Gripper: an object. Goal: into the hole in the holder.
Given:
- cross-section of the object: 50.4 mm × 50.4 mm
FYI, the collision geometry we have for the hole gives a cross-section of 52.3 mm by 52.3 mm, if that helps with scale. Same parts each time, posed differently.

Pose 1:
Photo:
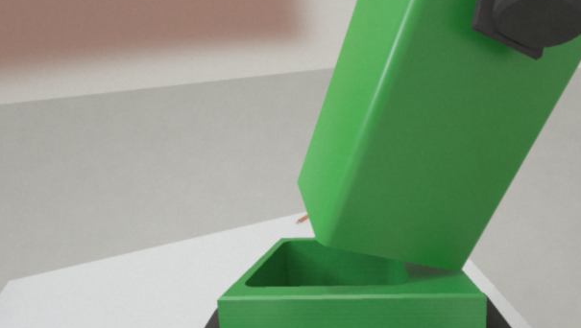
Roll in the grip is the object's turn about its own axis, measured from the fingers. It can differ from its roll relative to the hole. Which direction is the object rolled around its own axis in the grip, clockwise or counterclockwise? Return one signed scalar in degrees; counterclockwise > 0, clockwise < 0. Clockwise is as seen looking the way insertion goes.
5
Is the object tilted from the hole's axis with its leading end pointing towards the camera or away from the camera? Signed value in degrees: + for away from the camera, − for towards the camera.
10
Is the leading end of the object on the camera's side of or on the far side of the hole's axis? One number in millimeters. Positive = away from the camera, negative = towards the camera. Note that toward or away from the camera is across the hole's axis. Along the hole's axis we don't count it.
-6.1
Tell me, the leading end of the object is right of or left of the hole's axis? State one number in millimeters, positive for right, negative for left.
14.6
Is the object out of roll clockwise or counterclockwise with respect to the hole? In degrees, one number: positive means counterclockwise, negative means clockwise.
21
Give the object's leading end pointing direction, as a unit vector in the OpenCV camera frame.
[-0.35, 0.89, 0.30]

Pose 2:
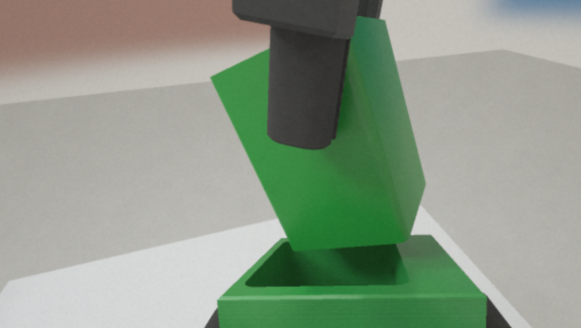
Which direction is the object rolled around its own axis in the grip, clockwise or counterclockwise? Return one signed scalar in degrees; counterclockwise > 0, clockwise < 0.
-11
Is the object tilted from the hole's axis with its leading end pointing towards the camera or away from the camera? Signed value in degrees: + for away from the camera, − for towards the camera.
14
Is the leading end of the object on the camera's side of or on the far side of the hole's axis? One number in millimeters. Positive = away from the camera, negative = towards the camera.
18.4
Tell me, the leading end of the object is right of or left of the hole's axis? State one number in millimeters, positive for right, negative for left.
13.1
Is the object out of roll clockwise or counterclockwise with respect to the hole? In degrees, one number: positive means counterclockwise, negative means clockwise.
-21
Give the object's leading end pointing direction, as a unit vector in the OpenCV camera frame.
[0.32, 0.87, 0.37]

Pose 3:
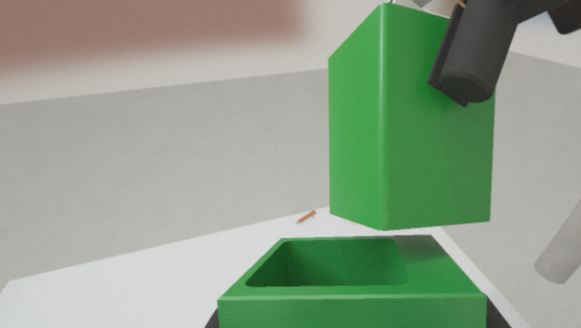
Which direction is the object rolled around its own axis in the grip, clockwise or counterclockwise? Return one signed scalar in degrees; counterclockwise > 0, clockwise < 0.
0
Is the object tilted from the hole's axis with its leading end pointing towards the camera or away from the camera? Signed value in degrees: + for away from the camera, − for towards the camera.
-3
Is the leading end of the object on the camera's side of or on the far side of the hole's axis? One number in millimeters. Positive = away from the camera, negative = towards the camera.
16.2
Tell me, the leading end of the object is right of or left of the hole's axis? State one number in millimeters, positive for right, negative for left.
28.7
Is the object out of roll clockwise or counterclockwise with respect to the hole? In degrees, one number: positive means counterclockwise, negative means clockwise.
27
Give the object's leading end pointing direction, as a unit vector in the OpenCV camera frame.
[0.00, 1.00, 0.10]

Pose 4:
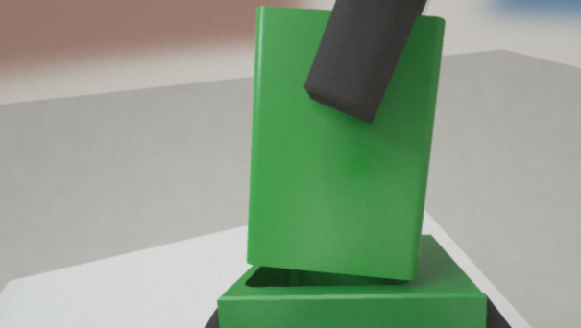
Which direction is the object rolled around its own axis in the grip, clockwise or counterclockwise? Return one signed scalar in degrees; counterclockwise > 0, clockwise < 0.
0
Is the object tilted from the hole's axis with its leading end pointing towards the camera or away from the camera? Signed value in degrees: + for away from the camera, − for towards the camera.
-1
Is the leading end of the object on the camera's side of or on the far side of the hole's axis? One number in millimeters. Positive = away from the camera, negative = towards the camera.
-5.8
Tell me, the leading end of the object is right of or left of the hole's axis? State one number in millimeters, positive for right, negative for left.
1.7
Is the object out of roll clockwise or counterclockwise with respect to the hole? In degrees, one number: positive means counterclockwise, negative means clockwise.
0
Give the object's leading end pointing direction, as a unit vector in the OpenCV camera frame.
[-0.08, 0.99, 0.12]

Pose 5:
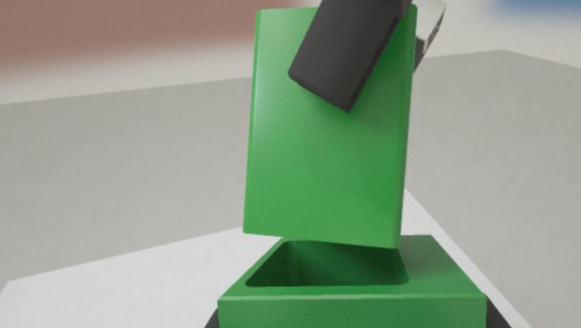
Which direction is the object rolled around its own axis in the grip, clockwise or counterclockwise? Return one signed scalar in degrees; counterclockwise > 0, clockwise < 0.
0
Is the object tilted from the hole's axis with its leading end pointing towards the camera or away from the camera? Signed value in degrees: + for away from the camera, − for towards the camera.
-7
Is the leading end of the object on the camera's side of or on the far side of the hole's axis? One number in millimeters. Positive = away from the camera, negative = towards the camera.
-0.5
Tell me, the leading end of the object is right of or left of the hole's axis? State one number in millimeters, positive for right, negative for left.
0.8
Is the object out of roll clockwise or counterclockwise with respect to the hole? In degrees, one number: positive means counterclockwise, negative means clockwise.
-8
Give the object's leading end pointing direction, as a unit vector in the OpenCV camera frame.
[-0.07, 1.00, 0.02]

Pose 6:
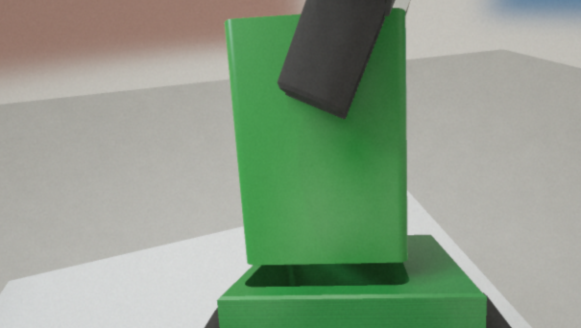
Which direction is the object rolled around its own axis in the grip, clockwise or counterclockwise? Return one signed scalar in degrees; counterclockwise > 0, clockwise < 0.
0
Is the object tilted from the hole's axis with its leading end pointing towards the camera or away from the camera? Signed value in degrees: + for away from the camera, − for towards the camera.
0
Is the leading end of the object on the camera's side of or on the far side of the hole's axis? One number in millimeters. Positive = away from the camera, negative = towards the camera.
-0.5
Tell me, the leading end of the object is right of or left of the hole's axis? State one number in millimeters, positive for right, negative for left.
0.4
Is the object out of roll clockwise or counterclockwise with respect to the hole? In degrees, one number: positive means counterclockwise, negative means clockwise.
0
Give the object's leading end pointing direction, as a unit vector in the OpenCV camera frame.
[0.04, 0.99, 0.15]

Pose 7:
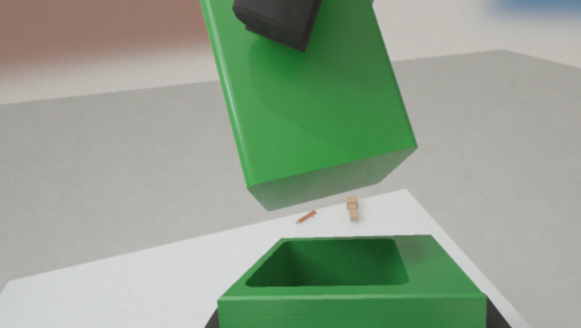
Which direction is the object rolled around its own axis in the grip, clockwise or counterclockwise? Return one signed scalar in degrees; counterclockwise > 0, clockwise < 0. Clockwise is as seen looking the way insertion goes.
16
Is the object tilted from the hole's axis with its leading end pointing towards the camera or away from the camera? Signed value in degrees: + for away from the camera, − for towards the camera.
-16
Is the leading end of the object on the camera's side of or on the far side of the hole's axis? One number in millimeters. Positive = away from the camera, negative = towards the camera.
-5.9
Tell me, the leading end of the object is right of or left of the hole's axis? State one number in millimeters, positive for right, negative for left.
0.2
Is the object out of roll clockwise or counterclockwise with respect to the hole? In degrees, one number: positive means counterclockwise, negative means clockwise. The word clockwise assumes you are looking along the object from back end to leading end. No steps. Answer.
14
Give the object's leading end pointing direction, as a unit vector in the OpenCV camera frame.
[0.27, 0.96, -0.11]

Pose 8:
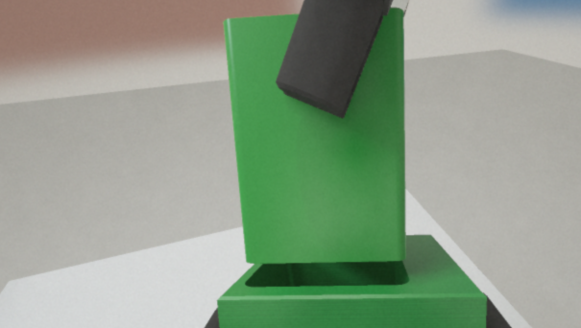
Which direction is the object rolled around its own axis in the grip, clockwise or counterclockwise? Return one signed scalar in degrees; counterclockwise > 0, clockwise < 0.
0
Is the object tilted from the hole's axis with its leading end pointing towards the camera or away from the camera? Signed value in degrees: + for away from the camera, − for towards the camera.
0
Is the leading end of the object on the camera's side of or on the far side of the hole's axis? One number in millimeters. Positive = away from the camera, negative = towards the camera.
0.0
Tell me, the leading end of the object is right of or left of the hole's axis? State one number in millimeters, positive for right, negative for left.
0.0
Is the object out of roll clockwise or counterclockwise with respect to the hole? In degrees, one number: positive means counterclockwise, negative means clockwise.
0
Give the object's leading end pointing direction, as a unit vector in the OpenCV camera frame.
[0.04, 0.99, 0.15]
